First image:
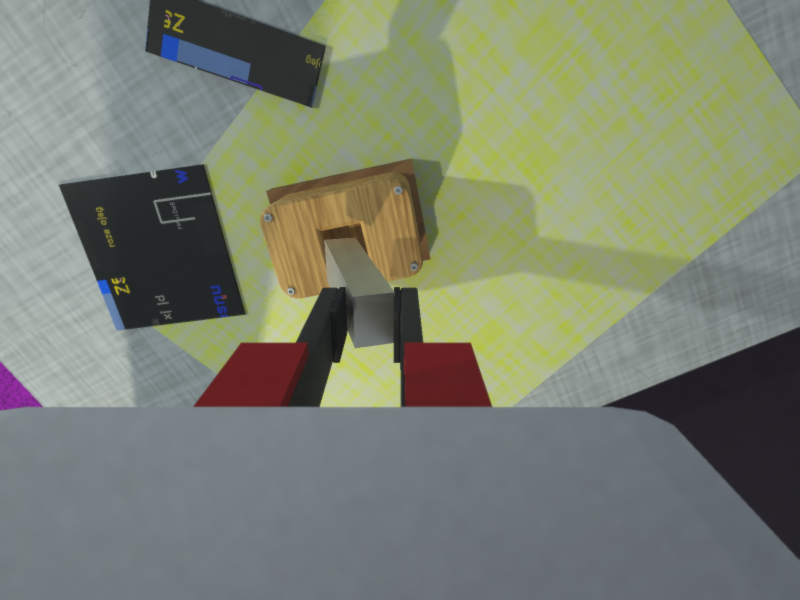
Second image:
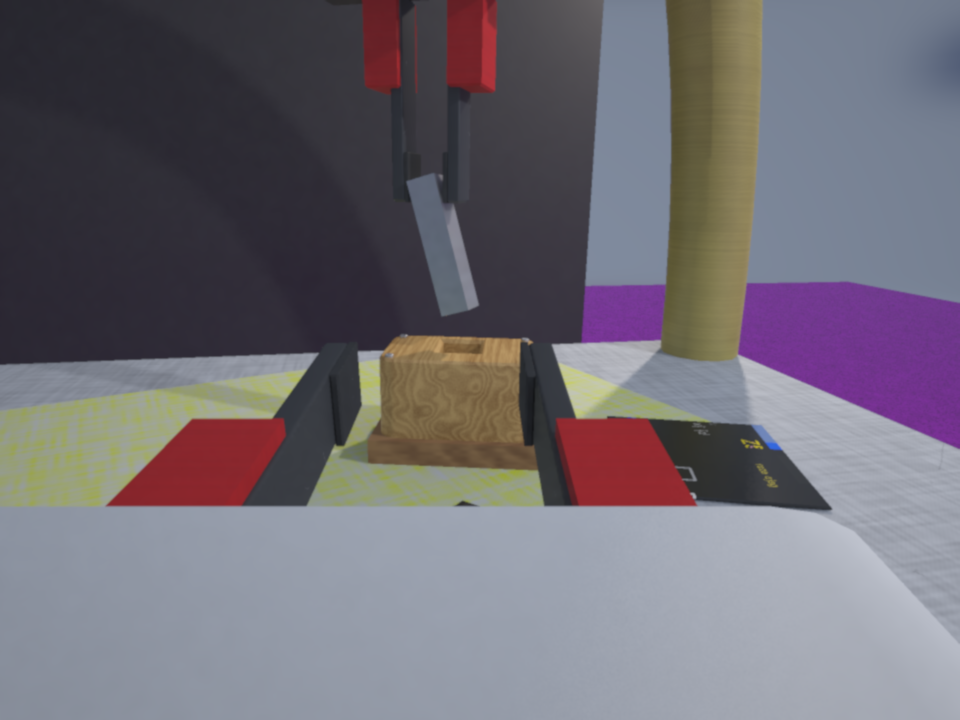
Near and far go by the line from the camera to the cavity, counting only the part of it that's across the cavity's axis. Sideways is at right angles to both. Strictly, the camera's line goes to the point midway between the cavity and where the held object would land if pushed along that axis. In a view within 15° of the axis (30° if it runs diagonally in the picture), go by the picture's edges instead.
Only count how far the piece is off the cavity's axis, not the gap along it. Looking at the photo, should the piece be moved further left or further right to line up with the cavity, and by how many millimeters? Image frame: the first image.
Further right, 1.2 mm
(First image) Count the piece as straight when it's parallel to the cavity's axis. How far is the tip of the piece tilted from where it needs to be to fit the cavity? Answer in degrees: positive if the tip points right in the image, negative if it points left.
-16.2°
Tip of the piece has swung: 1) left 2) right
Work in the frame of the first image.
1
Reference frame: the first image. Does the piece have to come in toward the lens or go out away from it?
out
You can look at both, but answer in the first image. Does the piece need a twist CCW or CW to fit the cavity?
It needs an 11.6° twist CCW.
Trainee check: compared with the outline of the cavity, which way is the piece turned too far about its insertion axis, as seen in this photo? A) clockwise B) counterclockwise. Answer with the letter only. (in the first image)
A
